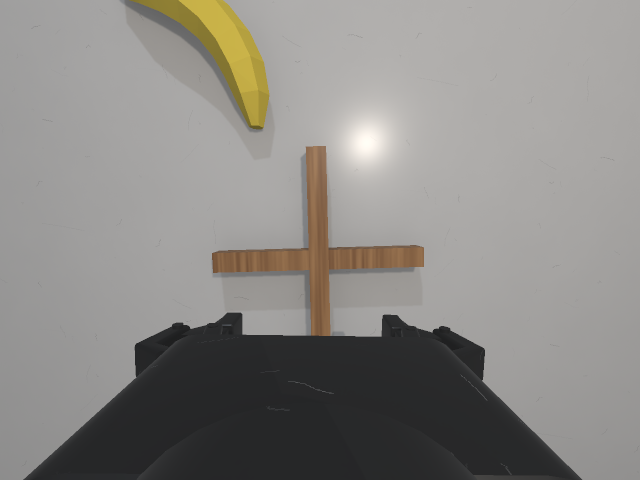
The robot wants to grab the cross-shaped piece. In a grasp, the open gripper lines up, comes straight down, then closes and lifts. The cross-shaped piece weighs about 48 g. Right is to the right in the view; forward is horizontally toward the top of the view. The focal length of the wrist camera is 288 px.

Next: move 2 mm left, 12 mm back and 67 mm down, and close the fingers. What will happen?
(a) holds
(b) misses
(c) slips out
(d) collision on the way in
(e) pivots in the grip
b

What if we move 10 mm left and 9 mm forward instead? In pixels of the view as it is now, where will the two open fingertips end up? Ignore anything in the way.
[222, 307] and [362, 309]

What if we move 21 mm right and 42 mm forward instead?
[282, 242] and [424, 245]

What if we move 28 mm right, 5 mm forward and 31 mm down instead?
[300, 297] and [414, 299]

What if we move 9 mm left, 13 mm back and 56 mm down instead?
[249, 312] and [349, 314]
